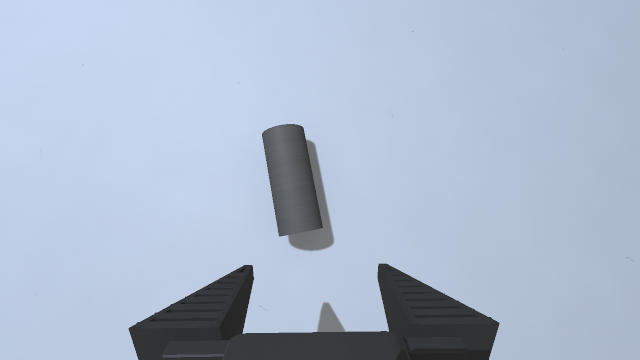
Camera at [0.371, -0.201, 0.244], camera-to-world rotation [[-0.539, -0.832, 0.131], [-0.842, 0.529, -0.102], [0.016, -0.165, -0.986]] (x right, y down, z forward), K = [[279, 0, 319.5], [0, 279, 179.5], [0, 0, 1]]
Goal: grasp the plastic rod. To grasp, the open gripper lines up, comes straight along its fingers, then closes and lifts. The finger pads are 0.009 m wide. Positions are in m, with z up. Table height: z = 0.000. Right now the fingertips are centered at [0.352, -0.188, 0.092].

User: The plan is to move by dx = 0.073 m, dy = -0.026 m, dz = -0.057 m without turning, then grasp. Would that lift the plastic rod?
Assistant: No.
